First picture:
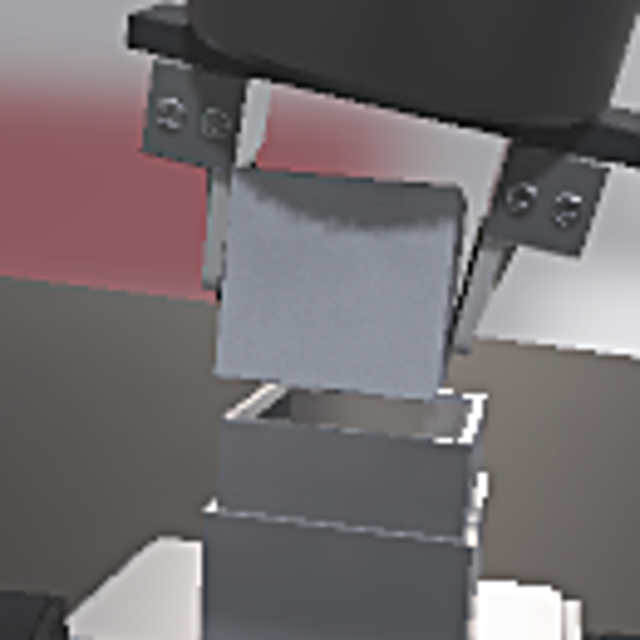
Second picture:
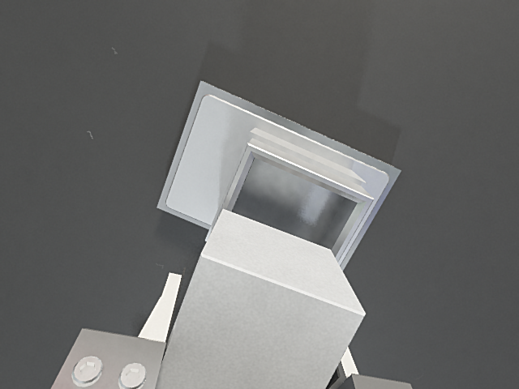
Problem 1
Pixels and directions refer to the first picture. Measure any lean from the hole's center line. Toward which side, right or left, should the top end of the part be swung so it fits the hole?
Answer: left
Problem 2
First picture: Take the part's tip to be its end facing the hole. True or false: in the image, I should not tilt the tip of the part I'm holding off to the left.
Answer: True
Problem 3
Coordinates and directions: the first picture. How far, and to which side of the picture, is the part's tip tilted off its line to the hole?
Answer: 2° to the left
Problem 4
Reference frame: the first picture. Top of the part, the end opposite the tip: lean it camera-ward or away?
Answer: Camera-ward
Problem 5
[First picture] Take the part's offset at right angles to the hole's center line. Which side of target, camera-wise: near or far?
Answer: Near.
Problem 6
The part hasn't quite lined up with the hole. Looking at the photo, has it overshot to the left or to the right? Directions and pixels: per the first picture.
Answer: It has overshot to the left.
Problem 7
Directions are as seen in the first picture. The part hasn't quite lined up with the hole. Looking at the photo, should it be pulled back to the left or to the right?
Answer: It should be pulled back to the right.
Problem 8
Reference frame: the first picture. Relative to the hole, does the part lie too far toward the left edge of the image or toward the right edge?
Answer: It lies too far toward the left edge.
